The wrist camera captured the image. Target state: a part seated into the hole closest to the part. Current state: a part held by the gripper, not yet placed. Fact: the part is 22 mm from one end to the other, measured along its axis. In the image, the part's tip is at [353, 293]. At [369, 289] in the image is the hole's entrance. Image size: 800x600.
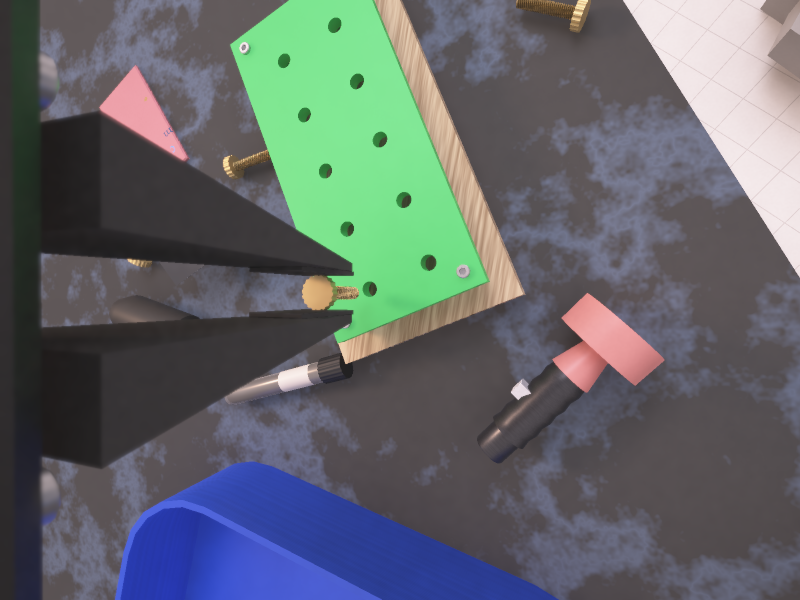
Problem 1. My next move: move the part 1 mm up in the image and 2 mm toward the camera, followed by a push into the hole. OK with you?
Yes. It's already straight, so go ahead.
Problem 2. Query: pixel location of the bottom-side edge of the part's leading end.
[353, 299]
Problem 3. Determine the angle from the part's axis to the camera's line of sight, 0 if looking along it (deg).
26.1
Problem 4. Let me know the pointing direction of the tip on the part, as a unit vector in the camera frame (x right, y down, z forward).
[0.34, -0.01, 0.94]
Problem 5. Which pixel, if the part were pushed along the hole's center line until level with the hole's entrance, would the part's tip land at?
[362, 293]
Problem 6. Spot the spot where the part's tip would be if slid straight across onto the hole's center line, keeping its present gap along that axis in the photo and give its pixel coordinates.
[360, 288]
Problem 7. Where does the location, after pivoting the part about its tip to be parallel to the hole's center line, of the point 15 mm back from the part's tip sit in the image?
[330, 292]
